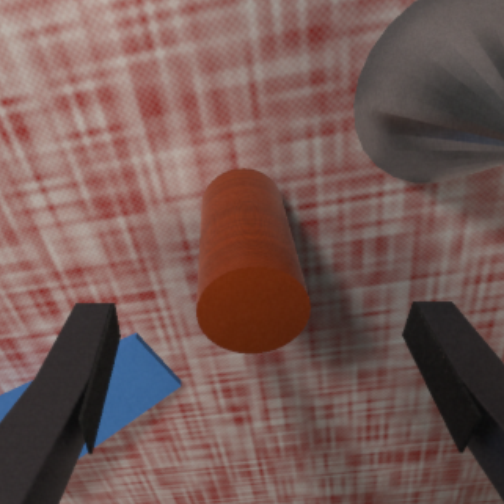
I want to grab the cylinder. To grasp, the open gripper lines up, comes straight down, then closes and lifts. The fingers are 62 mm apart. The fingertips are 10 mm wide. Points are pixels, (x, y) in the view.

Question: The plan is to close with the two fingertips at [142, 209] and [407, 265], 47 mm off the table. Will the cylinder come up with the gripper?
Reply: No.
